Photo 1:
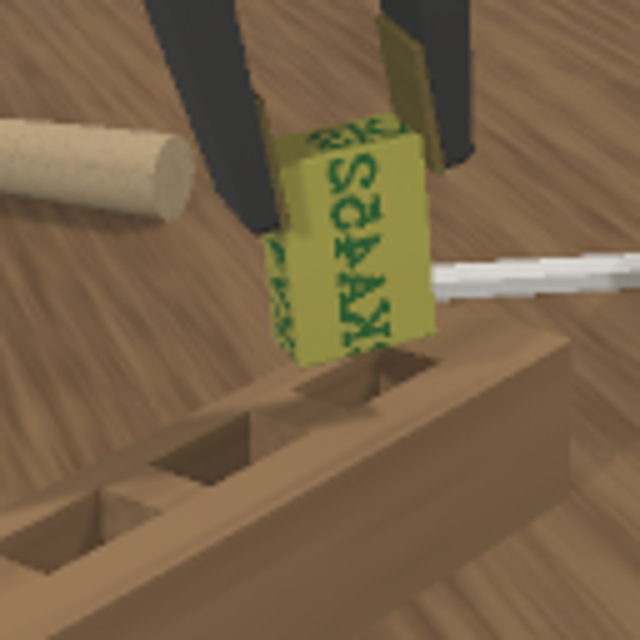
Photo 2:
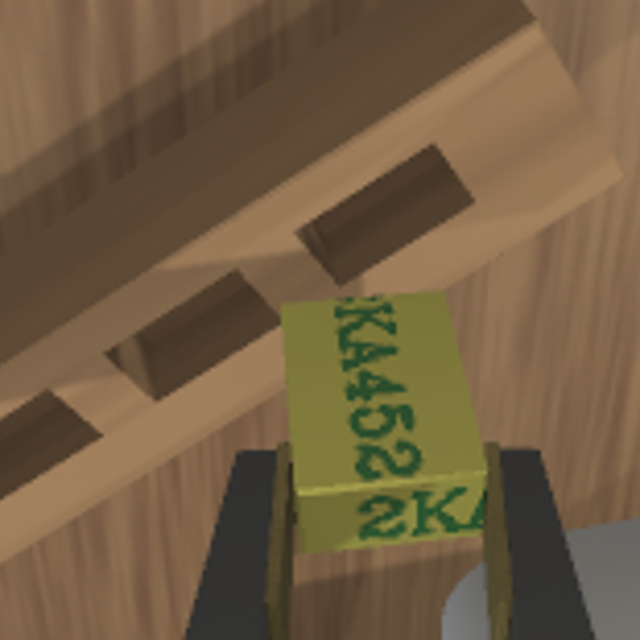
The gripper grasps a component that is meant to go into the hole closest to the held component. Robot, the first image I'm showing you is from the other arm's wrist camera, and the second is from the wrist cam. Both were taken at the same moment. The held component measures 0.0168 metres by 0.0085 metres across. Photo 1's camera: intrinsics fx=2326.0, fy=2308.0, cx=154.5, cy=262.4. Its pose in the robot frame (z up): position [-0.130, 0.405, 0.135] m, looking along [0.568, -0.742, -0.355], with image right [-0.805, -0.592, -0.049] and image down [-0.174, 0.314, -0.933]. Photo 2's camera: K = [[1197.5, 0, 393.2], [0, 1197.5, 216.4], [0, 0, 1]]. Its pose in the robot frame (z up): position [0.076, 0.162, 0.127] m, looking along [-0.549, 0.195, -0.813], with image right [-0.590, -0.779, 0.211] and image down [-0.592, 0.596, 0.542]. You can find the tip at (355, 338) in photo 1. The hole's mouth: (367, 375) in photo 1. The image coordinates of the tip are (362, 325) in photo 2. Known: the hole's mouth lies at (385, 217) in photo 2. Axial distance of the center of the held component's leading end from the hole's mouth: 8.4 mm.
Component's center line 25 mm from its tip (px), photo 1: (336, 139)
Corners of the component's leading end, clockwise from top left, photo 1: (278, 341), (405, 310), (432, 335), (302, 368)
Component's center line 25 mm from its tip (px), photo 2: (393, 514)
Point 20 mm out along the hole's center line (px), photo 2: (429, 333)
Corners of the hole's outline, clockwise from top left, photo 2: (292, 232), (433, 142), (476, 202), (340, 287)
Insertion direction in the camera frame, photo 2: [-0.21, -0.54, 0.81]
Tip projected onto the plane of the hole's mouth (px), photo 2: (347, 278)
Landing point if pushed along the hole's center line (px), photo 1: (356, 405)
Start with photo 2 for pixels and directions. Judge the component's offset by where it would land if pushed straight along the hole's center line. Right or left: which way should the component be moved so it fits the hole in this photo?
right
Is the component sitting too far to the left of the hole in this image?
Yes
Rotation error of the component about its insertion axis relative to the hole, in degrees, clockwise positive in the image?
+30
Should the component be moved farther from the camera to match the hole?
No
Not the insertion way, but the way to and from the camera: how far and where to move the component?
6.2 mm closer to the camera
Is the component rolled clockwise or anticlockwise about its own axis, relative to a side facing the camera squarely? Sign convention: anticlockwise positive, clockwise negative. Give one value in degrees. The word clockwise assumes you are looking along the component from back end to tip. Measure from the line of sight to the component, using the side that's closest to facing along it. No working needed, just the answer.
-6
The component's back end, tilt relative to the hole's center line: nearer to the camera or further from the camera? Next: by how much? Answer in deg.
Further, 1°
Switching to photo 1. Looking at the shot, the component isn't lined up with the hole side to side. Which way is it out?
Left
